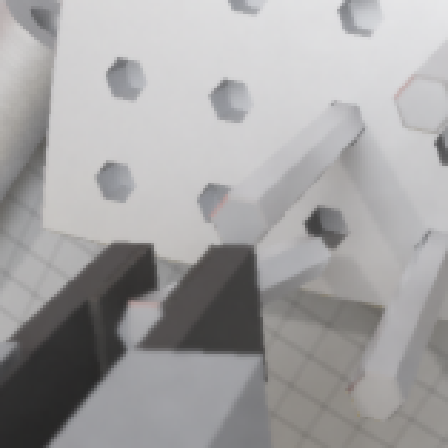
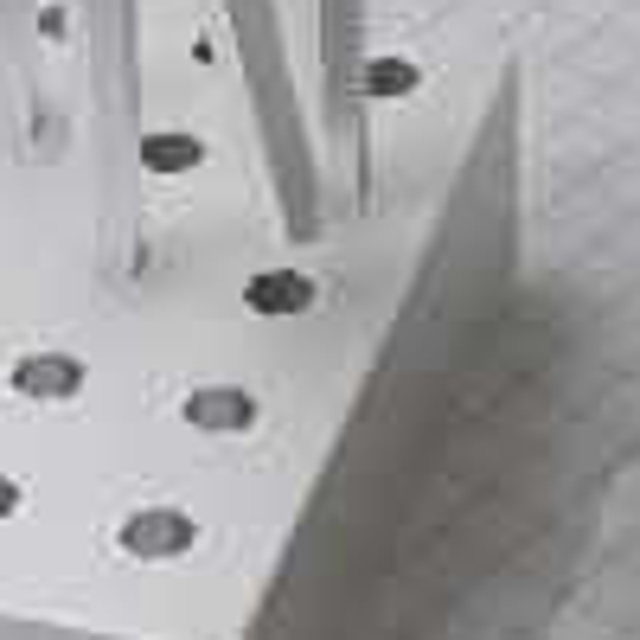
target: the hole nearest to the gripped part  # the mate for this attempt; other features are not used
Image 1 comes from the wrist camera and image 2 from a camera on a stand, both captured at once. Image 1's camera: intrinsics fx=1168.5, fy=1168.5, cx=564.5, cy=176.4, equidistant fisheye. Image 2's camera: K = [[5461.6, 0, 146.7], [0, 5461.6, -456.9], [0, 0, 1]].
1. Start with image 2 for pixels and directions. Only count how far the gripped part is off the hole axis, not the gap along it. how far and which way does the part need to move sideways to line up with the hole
2 mm left
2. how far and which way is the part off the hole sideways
2 mm right
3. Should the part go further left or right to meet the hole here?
left
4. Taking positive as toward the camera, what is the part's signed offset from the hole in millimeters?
+1 mm
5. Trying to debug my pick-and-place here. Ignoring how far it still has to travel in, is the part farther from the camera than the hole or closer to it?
Closer
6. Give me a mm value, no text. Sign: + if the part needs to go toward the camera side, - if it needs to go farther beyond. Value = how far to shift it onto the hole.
-1
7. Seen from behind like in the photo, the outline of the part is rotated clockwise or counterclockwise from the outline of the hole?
counterclockwise
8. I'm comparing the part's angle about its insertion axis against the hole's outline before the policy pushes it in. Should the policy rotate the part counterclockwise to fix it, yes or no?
No.
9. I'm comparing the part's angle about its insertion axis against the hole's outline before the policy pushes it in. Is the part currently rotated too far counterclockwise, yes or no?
Yes.
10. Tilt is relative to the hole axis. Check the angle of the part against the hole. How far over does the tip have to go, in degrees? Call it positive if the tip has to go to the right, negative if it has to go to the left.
-11°
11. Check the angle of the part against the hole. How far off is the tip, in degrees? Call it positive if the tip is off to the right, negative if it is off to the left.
+11°
